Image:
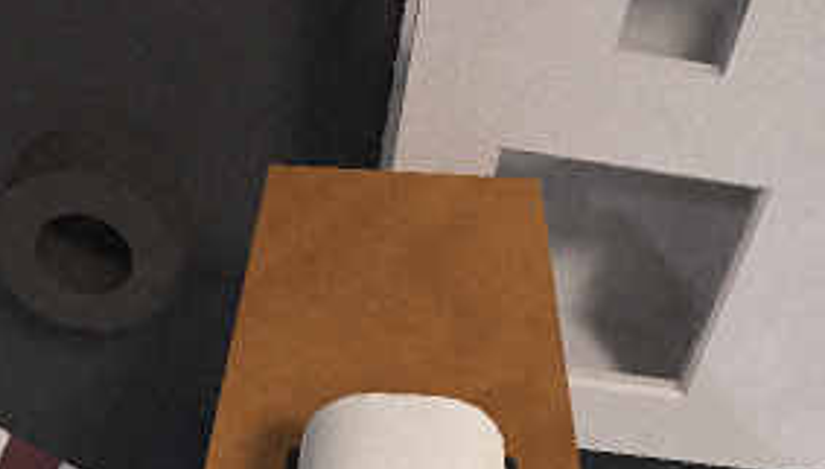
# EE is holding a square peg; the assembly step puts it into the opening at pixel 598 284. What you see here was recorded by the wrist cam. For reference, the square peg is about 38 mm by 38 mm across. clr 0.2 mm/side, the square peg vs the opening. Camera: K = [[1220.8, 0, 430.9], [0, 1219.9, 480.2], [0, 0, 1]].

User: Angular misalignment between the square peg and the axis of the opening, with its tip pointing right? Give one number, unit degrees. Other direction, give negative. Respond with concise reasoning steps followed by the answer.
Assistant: Tip at (399, 287)
20 mm back along its center line: (396, 365)
If it were straight, that would be at (397, 372)
The difference has a component of 0.4 px right
At about 7.18 px/mm, that's 0.4 / 7.18 = 0.1 mm
Its back end leans asin(0.1 / 20) = 0° that way
Answer: 0
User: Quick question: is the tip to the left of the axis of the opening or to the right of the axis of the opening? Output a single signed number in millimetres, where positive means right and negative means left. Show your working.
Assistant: Tip at (399, 287), opening at (598, 284)
Gap along the axis ≈ 1.4 mm
Pushed straight in, it lands at (399, 281)
Its miss has a component of 197.6 px left
Scale that way ≈ 6.6 px/mm
Offset = 197.6 / 6.6 = 29.9 mm
Answer: -29.9
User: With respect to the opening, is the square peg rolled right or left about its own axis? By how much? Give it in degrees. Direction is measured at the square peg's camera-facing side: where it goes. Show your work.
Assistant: Across its tip, its midline runs from (273, 280) to (525, 293)
Matched to the opening, that would run from (273, 268) to (522, 304)
So it's rolled about 6° left
Answer: 6 degrees left
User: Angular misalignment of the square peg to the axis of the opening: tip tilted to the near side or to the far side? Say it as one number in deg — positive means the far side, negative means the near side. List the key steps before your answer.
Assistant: Tip at (399, 287)
20 mm back along its center line: (396, 365)
If it were straight, that would be at (397, 372)
The difference has a component of 6.6 px to the near side
At about 5.6 px/mm, that's 6.6 / 5.6 = 1.2 mm
Its back end leans asin(1.2 / 20) = 3° that way, so its tip points to the far side
Answer: 3
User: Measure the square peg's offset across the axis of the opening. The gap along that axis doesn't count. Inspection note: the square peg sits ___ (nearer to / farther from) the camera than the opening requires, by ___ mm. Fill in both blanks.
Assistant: Nearer to, 3.5 mm
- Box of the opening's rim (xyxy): [451, 153, 763, 394]
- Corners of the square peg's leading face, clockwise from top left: (269, 164), (539, 178), (512, 392), (276, 382)
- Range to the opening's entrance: 19.0 cm
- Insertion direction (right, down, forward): [0.00, -0.71, 0.71]
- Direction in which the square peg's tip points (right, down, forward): [0.00, -0.66, 0.75]
